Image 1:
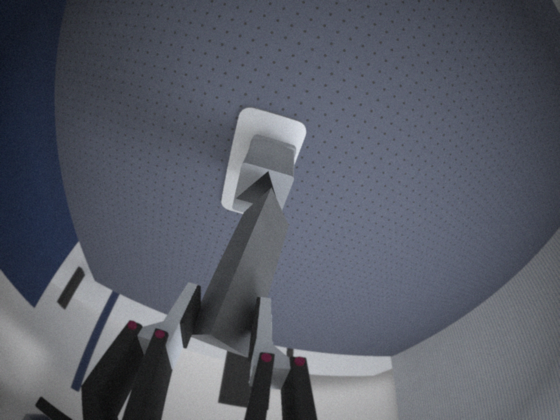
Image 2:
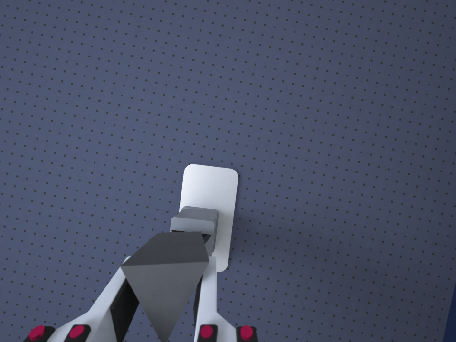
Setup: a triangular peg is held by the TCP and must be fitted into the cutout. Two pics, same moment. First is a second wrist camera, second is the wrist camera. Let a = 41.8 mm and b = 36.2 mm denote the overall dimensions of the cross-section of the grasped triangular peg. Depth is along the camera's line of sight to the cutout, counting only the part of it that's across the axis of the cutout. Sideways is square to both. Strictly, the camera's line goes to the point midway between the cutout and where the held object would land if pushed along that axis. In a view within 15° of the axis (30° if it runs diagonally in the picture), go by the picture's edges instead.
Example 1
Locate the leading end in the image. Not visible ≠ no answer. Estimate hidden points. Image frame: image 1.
(267, 209)
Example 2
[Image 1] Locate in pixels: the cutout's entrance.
(261, 194)
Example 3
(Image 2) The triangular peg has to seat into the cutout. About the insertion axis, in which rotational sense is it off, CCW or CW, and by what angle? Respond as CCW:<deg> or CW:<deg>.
CCW:7
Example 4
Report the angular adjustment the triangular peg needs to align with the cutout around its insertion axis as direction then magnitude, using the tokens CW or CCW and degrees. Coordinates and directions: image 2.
CW 7
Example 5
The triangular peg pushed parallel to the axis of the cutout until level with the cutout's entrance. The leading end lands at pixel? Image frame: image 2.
(182, 240)
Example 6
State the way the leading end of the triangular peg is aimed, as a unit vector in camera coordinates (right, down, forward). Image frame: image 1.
[0.23, -0.66, 0.71]
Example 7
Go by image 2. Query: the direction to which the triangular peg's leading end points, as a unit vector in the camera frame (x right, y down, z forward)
[-0.16, 0.14, 0.98]
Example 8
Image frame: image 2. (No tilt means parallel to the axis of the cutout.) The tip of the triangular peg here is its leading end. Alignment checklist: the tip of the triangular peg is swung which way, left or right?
left
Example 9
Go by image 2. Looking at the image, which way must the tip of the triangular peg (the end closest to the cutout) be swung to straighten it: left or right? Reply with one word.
right
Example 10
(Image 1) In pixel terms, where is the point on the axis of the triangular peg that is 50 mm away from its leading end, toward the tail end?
(248, 255)
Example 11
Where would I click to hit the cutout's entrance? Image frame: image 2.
(190, 244)
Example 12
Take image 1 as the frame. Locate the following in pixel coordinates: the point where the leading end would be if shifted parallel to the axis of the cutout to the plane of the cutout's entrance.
(269, 199)
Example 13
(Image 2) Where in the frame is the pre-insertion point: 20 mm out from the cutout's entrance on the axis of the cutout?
(186, 250)
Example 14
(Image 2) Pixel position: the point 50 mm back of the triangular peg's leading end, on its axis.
(175, 256)
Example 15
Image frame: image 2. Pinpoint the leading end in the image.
(179, 244)
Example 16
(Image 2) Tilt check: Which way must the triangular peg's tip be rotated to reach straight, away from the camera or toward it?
The tip must be rotated 11° toward the camera.
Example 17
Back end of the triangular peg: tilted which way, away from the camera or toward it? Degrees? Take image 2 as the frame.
Toward the camera, 11°
